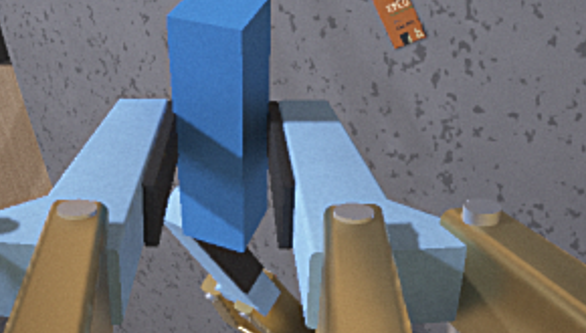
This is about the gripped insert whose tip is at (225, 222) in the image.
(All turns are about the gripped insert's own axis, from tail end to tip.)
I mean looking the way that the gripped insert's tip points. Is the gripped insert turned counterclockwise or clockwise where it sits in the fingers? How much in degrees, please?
clockwise, 22.5°
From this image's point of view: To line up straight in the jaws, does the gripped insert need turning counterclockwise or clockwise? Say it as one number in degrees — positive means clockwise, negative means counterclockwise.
-22.5
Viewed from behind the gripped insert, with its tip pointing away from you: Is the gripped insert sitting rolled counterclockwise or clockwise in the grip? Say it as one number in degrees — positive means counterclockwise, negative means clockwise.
-22.5
